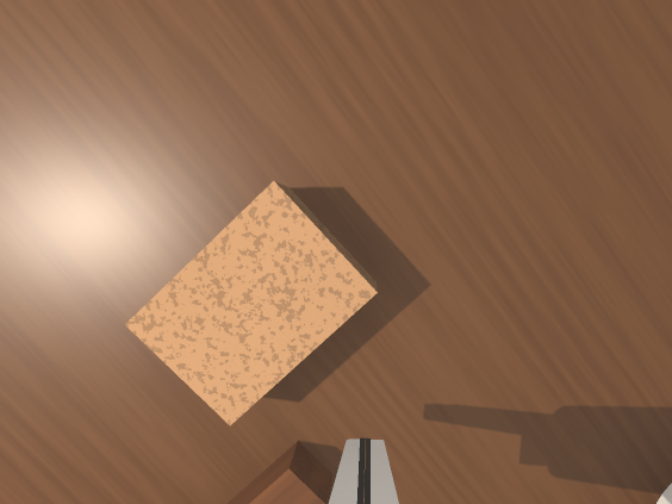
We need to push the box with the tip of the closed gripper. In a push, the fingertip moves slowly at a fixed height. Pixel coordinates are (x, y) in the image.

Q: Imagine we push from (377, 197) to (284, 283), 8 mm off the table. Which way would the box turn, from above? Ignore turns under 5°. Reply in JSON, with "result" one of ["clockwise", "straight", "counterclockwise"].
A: {"result": "straight"}
